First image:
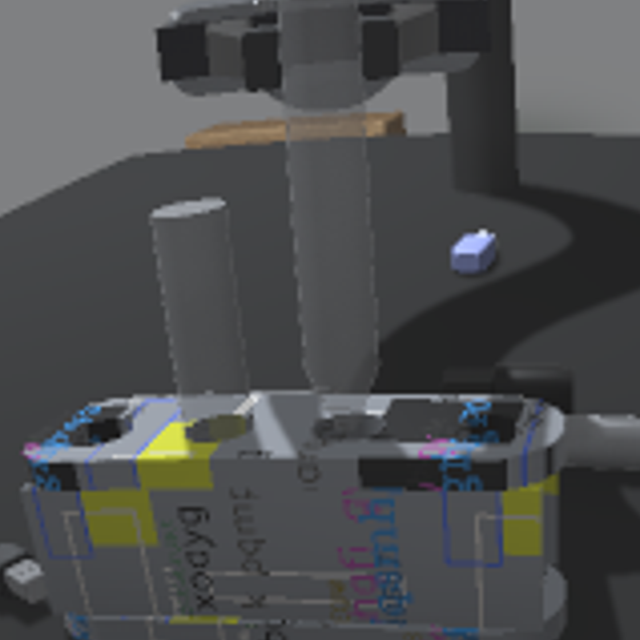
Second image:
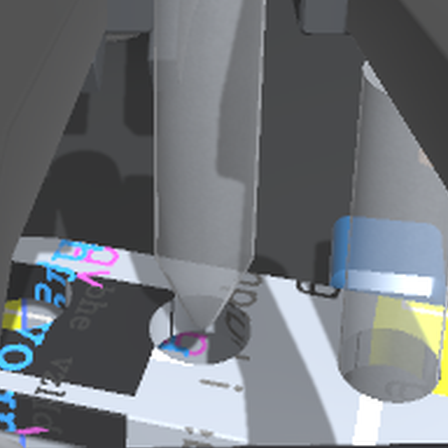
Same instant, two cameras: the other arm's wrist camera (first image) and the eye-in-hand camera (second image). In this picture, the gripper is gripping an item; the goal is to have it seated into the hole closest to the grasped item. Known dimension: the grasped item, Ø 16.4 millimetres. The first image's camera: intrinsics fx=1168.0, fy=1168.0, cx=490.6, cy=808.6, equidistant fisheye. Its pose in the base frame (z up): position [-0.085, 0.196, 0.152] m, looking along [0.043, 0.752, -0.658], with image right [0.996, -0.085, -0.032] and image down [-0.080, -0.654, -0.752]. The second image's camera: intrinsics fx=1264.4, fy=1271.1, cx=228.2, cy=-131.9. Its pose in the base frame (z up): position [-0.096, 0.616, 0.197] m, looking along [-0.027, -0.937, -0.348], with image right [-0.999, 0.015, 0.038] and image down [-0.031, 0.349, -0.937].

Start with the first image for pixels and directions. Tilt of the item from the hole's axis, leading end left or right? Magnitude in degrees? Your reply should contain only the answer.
1° left
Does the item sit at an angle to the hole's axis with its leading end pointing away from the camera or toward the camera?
toward
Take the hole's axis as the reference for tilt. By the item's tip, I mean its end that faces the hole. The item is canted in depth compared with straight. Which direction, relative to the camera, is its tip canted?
Toward the camera
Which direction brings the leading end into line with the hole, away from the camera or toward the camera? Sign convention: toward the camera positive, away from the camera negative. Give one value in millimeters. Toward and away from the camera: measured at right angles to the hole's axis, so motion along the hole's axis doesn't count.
-2.1
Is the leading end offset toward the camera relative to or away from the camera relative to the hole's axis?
toward
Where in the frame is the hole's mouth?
[349, 427]
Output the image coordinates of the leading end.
[347, 429]
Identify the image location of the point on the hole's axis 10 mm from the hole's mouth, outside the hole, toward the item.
[345, 386]
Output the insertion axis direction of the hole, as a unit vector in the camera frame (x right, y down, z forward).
[0.03, 0.75, 0.66]
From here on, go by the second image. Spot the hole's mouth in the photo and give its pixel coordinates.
[200, 328]
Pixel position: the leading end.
[202, 318]
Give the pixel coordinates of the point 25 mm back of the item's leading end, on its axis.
[205, 199]
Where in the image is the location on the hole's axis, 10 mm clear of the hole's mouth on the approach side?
[202, 279]
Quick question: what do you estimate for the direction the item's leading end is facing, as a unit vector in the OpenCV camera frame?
[-0.03, 0.91, 0.42]
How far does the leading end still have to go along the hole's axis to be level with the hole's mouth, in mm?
0.3 mm
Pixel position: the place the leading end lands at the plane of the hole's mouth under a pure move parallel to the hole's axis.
[202, 320]
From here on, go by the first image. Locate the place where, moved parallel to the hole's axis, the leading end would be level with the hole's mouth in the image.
[347, 430]
